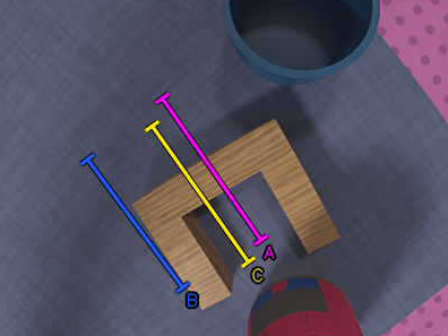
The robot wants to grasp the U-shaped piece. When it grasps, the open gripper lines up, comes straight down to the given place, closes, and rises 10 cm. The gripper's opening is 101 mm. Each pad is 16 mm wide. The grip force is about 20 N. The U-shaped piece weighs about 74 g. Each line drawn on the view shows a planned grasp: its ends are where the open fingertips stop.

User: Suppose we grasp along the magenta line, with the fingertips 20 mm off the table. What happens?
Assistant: It's held firmly, and lifts cleanly.
